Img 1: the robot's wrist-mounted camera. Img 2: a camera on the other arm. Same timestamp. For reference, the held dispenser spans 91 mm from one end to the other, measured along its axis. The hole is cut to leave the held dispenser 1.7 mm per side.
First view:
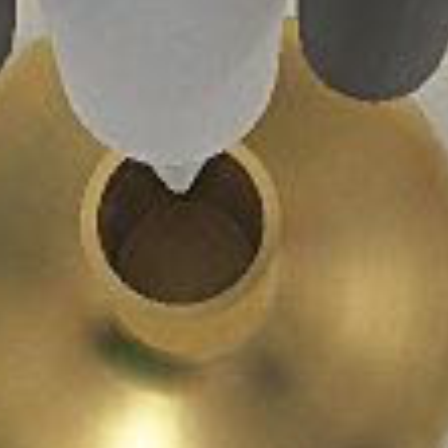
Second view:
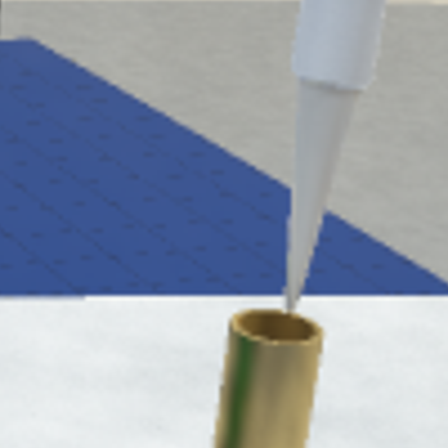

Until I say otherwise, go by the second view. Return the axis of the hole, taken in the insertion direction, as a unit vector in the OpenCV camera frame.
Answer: [-0.11, 0.89, 0.45]
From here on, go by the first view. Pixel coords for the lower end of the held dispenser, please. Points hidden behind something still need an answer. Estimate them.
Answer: [178, 179]
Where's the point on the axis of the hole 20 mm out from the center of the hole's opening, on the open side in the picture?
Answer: [176, 187]
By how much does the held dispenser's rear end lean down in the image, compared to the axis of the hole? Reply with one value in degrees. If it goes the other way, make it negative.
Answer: -3
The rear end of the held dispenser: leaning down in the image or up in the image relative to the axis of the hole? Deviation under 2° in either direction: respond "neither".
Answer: up
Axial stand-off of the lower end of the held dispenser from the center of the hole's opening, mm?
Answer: 2.6 mm
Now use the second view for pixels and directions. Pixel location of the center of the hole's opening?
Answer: [277, 326]
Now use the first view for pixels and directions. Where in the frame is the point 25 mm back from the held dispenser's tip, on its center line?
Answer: [173, 114]
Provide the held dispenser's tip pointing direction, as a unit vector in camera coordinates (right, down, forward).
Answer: [0.00, 0.26, 0.97]
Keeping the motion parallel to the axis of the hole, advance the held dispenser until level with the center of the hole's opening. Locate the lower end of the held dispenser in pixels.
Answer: [179, 183]
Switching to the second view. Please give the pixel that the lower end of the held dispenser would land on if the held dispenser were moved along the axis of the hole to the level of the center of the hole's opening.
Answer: [288, 322]
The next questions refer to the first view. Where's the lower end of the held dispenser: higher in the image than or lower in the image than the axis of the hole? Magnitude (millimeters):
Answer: 3.1 mm higher
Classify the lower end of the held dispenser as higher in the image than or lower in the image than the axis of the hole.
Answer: higher
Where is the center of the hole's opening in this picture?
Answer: [180, 220]
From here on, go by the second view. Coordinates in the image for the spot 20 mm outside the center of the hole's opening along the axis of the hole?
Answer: [293, 216]
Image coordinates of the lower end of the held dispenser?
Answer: [290, 309]
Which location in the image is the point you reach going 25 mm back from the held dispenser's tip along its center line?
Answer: [314, 170]
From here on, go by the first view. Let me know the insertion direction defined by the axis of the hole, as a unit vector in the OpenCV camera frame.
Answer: [0.00, 0.21, 0.98]
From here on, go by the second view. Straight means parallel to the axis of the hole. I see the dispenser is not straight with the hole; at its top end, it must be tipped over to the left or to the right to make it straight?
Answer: It must be tipped to the left.
